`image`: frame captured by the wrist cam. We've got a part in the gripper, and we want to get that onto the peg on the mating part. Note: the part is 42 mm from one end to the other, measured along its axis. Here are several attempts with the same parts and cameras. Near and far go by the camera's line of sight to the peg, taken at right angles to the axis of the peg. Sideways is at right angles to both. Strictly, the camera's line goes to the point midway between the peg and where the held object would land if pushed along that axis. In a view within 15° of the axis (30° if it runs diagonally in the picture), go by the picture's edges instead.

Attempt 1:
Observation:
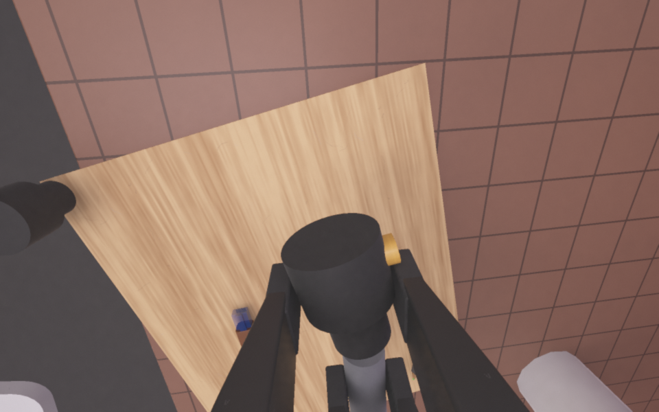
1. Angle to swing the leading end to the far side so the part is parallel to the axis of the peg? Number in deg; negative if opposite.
5

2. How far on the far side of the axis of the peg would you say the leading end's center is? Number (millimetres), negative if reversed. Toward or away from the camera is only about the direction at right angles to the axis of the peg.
0

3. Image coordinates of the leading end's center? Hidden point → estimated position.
[361, 333]

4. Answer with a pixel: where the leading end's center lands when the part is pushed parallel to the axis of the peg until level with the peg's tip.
[362, 346]

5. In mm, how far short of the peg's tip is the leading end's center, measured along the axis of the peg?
7 mm

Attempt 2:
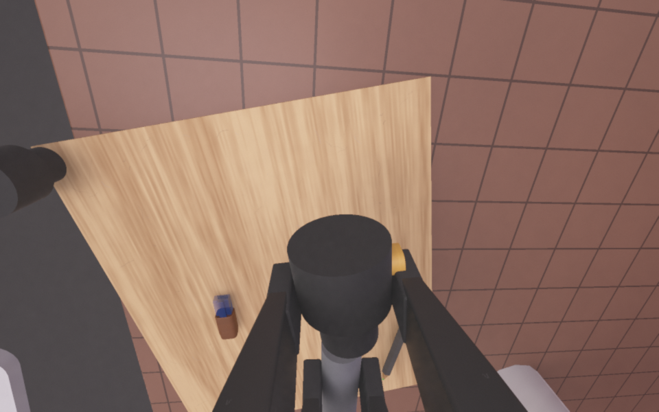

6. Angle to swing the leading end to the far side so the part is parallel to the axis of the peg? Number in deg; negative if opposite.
0

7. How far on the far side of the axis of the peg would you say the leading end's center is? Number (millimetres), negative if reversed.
-1

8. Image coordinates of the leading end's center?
[349, 331]

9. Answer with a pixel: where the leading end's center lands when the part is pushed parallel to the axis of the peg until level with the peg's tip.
[348, 347]

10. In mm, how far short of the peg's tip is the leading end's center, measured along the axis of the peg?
9 mm

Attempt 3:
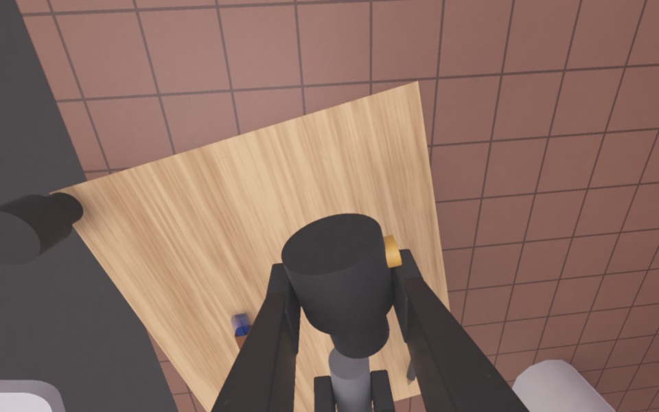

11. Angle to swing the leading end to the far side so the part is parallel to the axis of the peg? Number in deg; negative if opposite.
3

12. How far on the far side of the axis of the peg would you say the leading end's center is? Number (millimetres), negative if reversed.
-1

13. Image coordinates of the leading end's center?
[360, 332]

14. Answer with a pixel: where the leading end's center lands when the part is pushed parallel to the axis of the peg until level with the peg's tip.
[362, 360]

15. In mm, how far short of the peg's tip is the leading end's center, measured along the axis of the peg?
17 mm

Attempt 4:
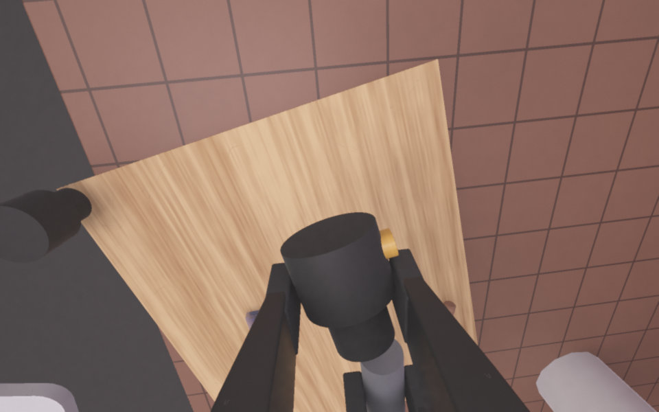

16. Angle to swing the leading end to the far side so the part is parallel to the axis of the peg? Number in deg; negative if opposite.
13

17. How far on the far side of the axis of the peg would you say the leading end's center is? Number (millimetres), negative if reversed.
0

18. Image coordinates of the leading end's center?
[365, 337]

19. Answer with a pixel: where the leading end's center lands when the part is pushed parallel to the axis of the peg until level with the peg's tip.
[367, 354]

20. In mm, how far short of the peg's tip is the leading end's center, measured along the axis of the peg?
10 mm

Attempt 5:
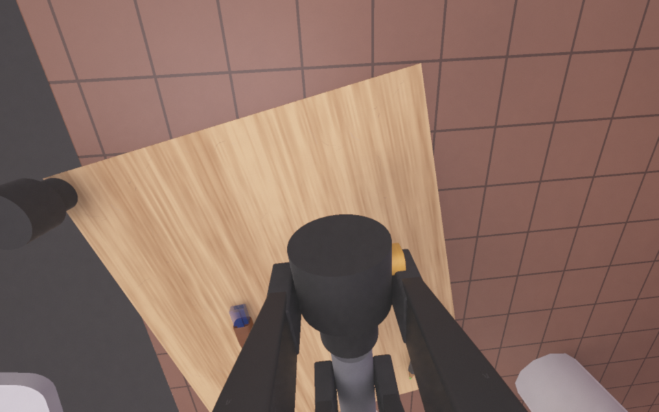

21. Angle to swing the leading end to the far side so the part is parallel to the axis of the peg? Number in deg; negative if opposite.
0

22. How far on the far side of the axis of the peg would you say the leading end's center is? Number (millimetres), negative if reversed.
0

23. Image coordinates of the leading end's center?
[349, 331]

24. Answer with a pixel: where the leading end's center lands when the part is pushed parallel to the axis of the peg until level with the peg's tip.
[350, 342]

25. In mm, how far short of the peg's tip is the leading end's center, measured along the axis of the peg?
6 mm

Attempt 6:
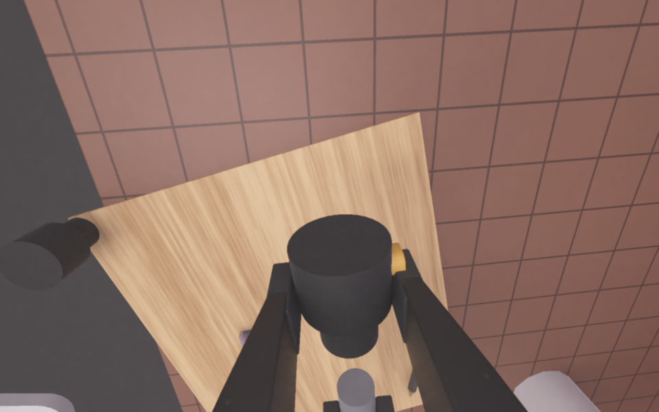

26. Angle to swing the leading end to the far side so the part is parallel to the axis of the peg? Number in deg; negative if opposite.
0

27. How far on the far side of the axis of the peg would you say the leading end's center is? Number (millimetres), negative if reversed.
0

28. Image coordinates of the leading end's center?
[349, 332]

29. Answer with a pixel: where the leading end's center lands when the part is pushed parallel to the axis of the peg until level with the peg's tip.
[355, 386]

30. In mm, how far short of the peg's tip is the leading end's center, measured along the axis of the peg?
35 mm

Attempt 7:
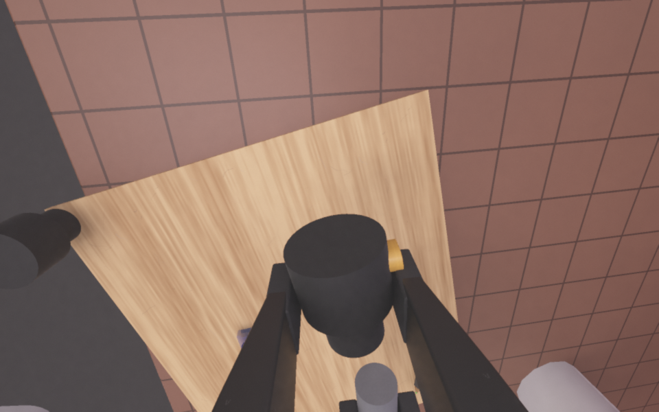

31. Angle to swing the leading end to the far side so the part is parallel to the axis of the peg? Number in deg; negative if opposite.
0

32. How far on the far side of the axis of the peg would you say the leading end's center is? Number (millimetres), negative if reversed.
7

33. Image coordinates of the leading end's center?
[355, 331]

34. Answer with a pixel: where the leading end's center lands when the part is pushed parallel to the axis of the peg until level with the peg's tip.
[358, 366]

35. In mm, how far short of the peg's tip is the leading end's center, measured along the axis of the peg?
21 mm

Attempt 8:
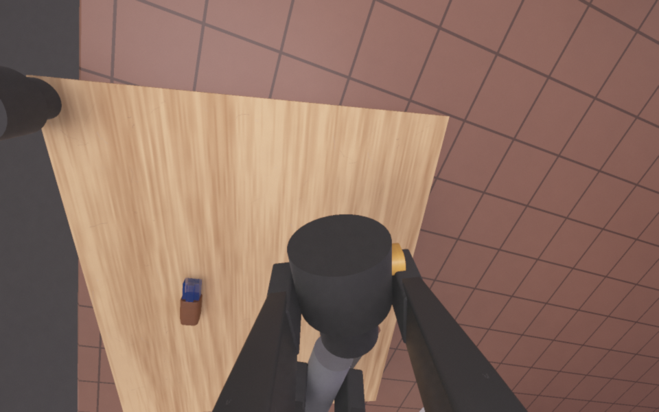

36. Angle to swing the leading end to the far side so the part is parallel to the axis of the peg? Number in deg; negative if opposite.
-9

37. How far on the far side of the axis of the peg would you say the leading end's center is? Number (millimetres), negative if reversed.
0

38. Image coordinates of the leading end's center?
[349, 331]

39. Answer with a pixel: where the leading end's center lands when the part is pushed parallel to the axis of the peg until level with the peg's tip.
[338, 355]

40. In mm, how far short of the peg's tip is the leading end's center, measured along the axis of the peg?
14 mm
